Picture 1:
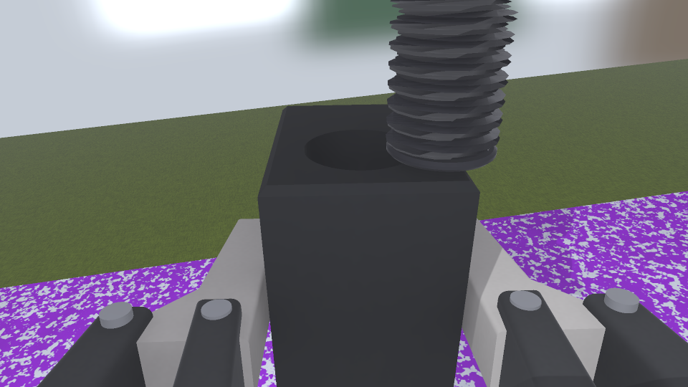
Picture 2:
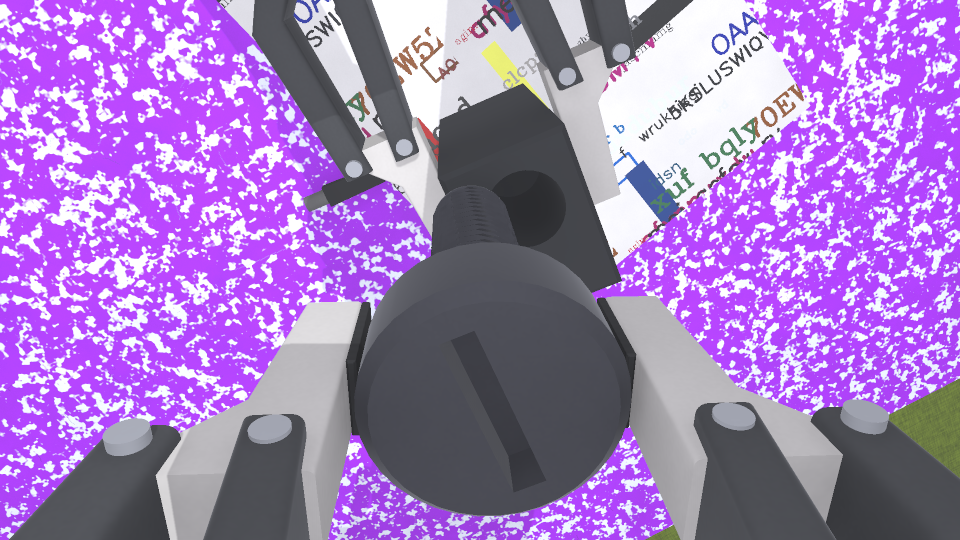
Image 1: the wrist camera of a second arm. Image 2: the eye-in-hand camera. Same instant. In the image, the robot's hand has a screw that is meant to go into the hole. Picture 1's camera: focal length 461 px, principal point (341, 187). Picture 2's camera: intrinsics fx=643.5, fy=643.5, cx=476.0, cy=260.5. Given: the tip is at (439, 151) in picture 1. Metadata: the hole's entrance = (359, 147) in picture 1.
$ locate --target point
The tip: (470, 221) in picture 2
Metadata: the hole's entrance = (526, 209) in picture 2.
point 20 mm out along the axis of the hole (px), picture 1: (360, 34)
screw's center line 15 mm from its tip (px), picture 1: (447, 66)
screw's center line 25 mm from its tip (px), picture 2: (475, 256)
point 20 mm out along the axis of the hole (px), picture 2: (536, 235)
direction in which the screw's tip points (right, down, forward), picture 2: [-0.05, -0.37, 0.93]
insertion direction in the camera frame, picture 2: [-0.05, -0.37, 0.93]
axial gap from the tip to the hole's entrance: 0 mm
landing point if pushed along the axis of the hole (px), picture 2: (470, 221)
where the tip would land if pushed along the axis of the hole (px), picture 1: (439, 151)
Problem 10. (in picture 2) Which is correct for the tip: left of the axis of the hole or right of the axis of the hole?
left
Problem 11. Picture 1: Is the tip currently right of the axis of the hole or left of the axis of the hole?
right
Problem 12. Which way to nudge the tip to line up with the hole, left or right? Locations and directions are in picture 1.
left
